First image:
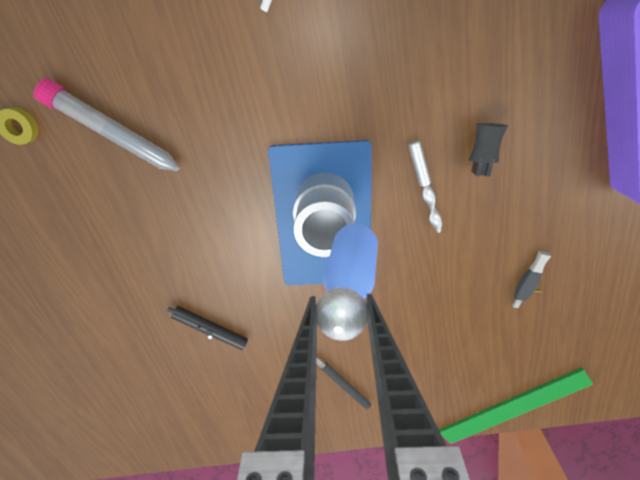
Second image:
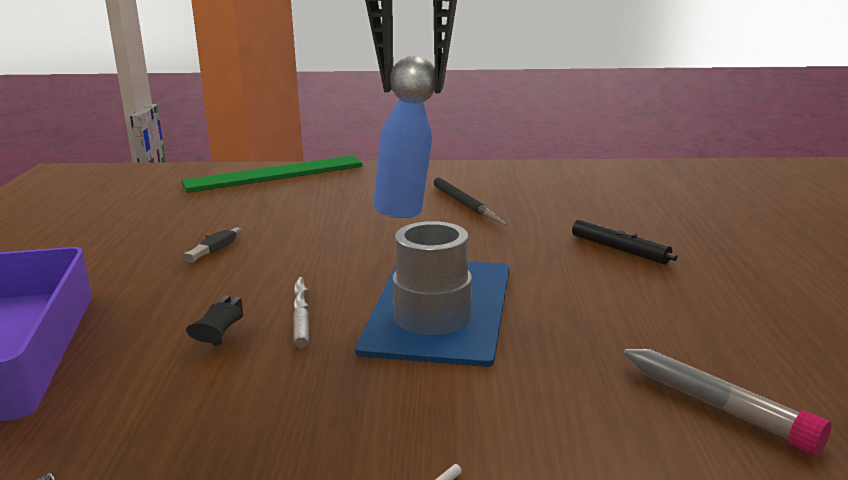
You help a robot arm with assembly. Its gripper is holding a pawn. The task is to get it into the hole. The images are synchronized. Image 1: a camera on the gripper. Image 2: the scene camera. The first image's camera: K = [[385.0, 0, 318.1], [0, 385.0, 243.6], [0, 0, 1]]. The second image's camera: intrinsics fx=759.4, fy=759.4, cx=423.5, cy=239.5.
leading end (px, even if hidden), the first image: (355, 243)
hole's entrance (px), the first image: (324, 230)
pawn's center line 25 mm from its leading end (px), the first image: (351, 263)
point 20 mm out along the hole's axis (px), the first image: (324, 245)
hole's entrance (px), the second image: (431, 234)
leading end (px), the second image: (397, 207)
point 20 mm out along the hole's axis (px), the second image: (431, 200)
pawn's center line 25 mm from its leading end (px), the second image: (402, 165)
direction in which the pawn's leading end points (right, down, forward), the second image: [-0.13, 0.88, 0.45]
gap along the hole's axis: 14 mm
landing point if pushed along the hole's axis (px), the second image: (398, 230)
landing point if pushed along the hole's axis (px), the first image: (354, 233)
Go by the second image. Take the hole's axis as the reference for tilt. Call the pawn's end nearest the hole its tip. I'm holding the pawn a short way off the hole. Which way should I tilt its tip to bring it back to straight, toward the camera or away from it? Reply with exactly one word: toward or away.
toward
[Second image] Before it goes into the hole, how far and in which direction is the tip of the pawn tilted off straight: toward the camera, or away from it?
4.4° away from the camera
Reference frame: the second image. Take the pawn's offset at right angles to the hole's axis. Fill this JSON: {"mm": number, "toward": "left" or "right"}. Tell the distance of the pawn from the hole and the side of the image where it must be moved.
{"mm": 19, "toward": "right"}
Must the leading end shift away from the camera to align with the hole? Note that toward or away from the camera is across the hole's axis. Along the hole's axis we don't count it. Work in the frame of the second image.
no
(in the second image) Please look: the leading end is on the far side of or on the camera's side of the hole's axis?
far side
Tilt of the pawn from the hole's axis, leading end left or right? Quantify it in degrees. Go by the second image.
8.3° left
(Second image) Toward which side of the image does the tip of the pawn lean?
Left
